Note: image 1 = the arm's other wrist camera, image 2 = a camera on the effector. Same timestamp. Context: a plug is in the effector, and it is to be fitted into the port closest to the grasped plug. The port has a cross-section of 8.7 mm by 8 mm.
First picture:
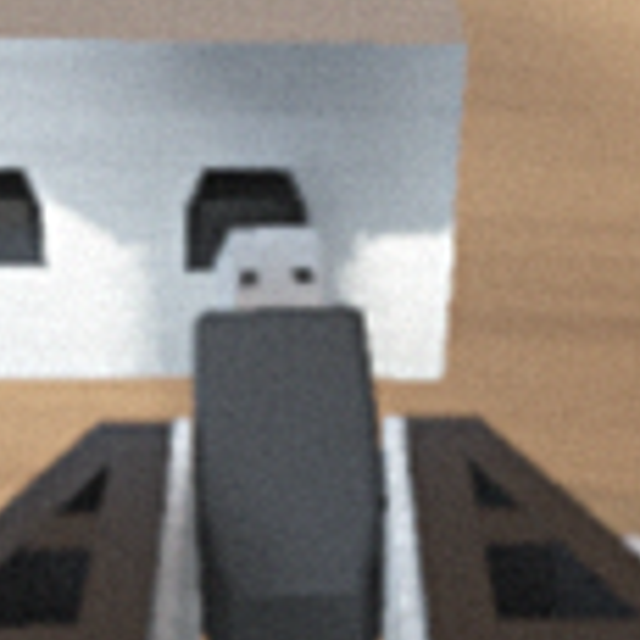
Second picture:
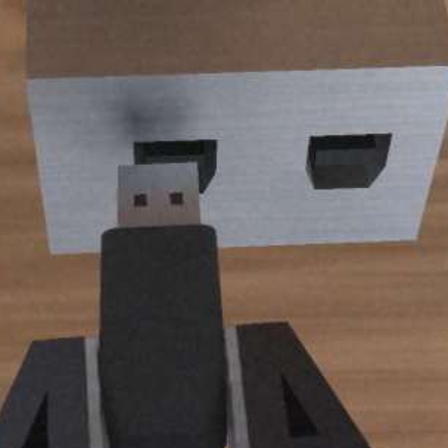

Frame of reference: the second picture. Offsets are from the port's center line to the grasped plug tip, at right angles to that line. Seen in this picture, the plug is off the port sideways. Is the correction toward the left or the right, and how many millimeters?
Toward the right, 1.8 mm

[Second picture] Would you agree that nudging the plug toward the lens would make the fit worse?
Yes

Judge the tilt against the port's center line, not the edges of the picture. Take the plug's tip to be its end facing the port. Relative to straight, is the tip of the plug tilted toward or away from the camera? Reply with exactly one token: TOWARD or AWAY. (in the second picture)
AWAY

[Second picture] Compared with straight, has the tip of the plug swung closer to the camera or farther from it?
farther

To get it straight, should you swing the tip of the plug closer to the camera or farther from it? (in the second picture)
closer
